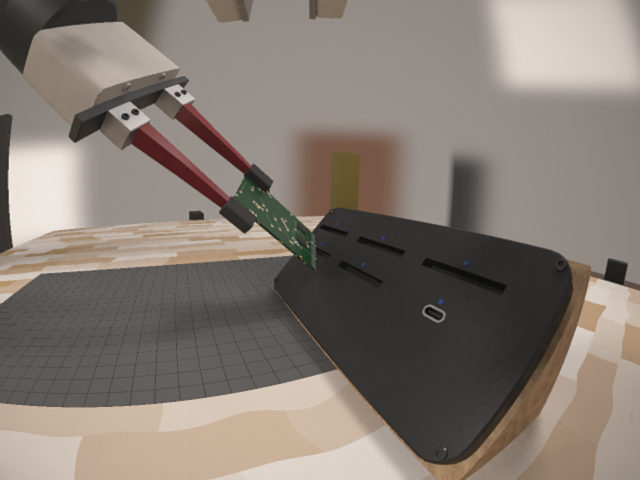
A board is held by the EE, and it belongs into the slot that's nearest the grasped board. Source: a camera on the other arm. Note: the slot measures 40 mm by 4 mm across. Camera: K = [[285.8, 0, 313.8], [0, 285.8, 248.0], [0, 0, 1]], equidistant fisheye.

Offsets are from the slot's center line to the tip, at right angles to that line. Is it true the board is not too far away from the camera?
Yes

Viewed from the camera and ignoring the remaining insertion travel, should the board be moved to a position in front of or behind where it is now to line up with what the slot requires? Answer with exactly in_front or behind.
behind

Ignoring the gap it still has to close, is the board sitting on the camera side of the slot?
Yes

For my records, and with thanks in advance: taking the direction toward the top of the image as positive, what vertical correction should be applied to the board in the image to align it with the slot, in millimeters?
+1.5 mm

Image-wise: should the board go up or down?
Up

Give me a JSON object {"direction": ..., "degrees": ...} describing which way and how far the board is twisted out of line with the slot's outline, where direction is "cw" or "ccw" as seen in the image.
{"direction": "cw", "degrees": 32}

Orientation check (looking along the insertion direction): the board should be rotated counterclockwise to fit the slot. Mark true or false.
True

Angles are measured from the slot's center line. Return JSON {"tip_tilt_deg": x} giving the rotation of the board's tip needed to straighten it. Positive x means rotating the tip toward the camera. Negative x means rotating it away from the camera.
{"tip_tilt_deg": 2}

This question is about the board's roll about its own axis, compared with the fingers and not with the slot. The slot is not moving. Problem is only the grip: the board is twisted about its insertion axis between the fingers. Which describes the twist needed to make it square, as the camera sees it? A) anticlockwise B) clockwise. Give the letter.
B

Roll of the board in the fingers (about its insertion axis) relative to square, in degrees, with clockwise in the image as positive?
-6°
